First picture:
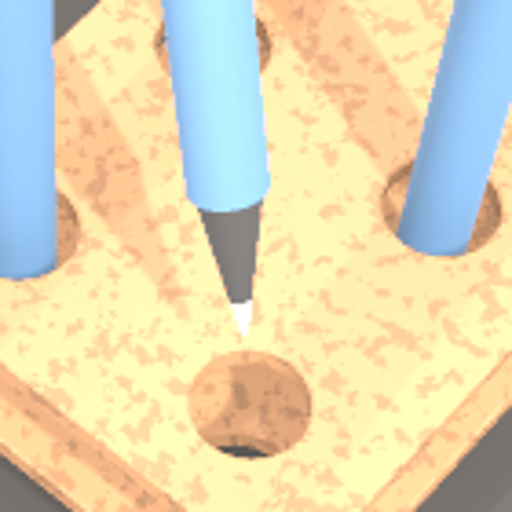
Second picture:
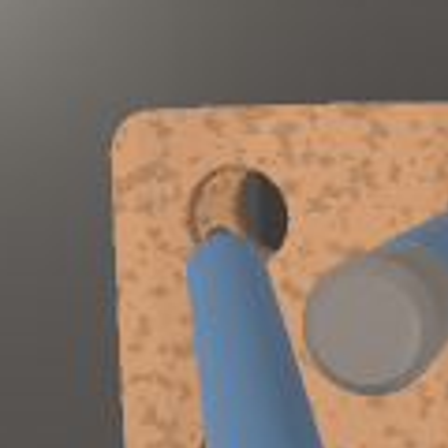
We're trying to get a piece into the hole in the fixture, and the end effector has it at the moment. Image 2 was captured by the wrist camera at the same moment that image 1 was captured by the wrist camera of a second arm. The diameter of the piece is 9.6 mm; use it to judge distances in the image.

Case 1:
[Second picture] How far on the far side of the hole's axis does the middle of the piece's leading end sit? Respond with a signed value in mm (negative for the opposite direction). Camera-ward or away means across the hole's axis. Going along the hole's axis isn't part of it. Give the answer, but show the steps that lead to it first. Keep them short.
The second picture: leading end at (216, 225), hole at (236, 218)
The first picture: leading end at (244, 331), hole at (250, 401)
Let g be the gap along the axis, d the offset away from the second picture's camera, and s the offset downward in the second picture
s ≈ 0.1 mm
In the second picture it looks 2.9 mm out along the axis: 0.32 g + 0.95 d = 2.9
In the first picture it looks 8.1 mm out along the axis: 0.48 g - 0.27 d + 0.83 s = 8.1
Solving: g = 15.5 mm, d = -2.2 mm
So: -2.2

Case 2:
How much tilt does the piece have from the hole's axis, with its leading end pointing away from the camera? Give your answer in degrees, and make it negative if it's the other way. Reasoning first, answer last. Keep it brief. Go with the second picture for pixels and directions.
Leading end at (216, 225)
50 mm back along its center line: (246, 365)
If it were straight, that would be at (51, 270)
The difference has a component of 144.9 px towards the camera
At about 9.45 px/mm, that's 144.9 / 9.45 = 15.3 mm
Its back end leans asin(15.3 / 50) = 18° that way, so its leading end points away from the camera
So: 18

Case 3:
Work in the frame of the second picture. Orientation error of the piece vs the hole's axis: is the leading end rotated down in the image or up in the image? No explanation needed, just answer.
up
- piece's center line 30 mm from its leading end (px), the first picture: (219, 112)
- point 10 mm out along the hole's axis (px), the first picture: (256, 362)
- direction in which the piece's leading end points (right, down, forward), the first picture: [0.16, 0.71, 0.69]
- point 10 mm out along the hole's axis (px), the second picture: (214, 224)
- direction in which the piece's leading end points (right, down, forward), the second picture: [-0.04, -0.44, 0.90]
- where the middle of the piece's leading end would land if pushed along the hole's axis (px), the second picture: (250, 216)
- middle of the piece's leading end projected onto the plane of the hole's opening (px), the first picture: (235, 394)
